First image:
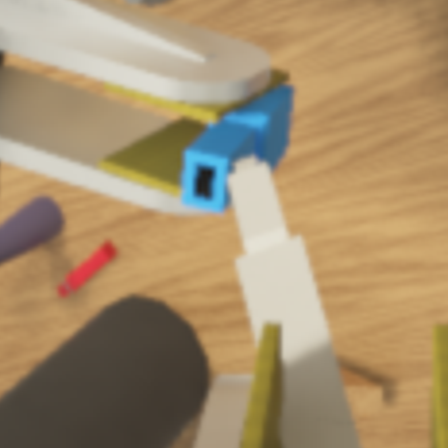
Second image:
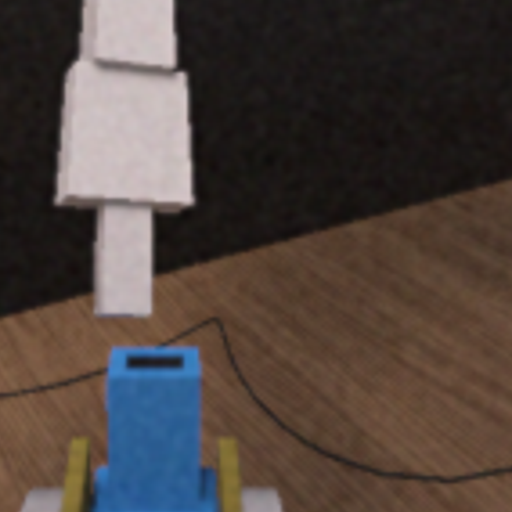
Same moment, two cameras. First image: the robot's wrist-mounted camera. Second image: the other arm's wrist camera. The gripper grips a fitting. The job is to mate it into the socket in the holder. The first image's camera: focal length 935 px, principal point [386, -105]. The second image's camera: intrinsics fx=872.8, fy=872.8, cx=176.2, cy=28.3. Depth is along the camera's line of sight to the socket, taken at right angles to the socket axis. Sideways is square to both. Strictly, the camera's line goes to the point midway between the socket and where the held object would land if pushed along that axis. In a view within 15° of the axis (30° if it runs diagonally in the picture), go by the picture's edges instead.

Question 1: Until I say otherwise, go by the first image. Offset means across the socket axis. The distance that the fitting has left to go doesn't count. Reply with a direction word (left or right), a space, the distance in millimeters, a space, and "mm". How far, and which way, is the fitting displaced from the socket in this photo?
right 3.6 mm

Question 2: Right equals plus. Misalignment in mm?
3.6 mm

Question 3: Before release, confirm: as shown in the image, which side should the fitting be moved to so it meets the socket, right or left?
Left

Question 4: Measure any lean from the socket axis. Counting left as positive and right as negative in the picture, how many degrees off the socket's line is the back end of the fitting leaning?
-22°

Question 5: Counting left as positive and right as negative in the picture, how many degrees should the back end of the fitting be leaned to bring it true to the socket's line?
22°

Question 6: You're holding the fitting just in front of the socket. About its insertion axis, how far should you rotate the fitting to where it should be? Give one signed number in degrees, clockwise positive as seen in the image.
+20°

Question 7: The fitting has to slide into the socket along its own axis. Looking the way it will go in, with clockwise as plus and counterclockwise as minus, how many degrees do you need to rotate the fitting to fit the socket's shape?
+20°

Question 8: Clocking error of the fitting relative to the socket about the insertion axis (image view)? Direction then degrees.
CCW 20 deg

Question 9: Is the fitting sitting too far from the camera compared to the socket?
No

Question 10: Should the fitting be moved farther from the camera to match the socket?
Yes
